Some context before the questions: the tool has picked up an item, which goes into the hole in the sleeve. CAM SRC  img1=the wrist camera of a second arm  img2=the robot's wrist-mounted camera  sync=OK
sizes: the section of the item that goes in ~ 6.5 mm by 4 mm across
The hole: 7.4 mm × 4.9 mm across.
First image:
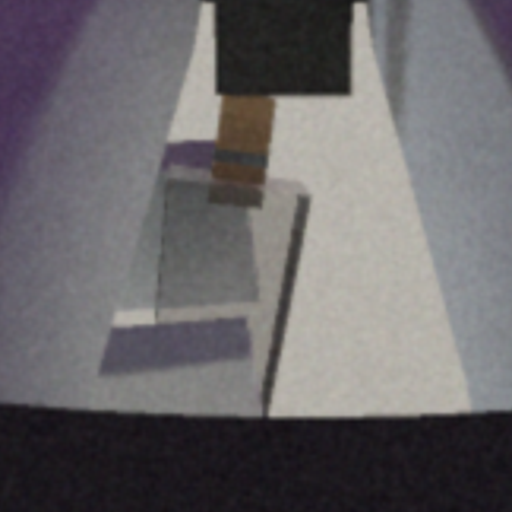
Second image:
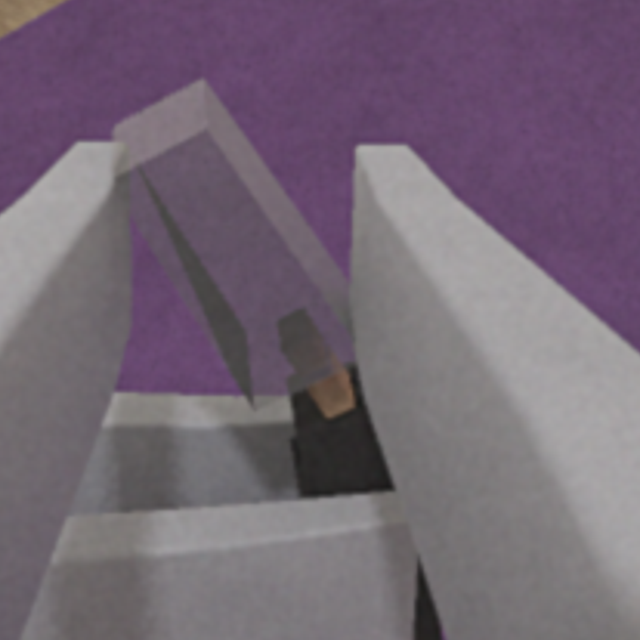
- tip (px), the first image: [249, 95]
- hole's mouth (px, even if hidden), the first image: [283, 78]
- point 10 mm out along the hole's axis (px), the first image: [282, 155]
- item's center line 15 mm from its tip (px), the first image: [232, 217]
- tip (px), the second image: [339, 397]
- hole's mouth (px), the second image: [337, 394]
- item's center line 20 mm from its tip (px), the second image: [267, 291]
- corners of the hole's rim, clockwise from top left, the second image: [317, 384], [351, 377], [359, 405], [323, 413]
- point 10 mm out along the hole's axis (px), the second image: [325, 332]
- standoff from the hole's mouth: 2.2 mm
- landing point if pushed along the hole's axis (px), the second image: [341, 410]
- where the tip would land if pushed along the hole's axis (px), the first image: [249, 78]
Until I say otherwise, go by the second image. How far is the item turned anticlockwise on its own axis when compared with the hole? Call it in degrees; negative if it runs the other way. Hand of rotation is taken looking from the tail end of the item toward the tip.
-3
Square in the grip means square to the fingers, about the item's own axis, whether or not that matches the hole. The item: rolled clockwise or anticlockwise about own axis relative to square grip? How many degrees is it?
4 degrees anticlockwise
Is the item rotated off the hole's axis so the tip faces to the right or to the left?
right
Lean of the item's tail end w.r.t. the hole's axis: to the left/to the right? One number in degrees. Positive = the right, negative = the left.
-17
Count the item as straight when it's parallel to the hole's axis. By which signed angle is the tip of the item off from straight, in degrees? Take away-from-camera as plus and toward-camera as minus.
+8°
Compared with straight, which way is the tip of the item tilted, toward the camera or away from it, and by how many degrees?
Away from the camera, 8°
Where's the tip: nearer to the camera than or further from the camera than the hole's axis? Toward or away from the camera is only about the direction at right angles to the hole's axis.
nearer
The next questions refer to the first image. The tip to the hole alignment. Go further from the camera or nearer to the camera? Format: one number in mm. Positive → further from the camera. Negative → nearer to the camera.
0.0
